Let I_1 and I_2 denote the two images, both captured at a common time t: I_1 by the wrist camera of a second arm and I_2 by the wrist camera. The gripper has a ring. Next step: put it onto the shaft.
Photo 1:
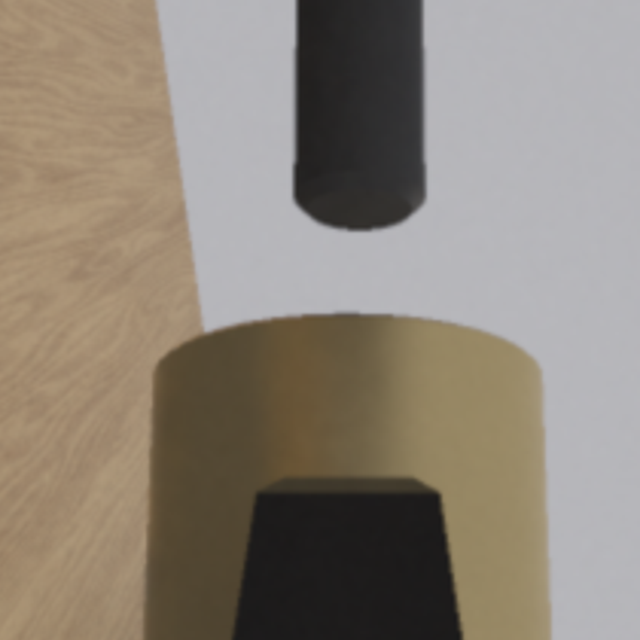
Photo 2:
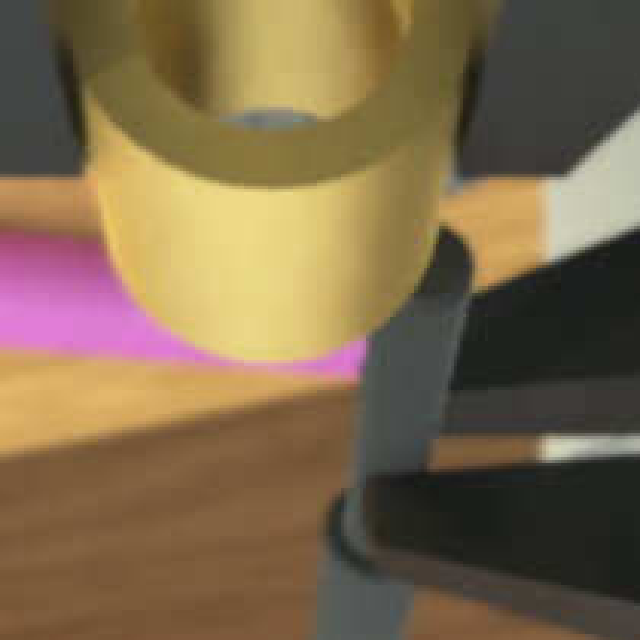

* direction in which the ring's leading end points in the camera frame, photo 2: [0.00, 0.20, 0.98]
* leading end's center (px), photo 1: (348, 376)

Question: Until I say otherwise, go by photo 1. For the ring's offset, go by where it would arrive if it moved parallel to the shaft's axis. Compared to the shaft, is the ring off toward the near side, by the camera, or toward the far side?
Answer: Toward the far side, 11 mm.
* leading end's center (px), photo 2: (270, 209)
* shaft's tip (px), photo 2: (426, 261)
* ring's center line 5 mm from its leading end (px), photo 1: (347, 462)
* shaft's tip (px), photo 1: (359, 210)
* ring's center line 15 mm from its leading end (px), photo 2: (271, 70)
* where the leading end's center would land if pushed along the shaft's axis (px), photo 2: (270, 252)
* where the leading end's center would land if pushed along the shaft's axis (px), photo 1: (348, 284)
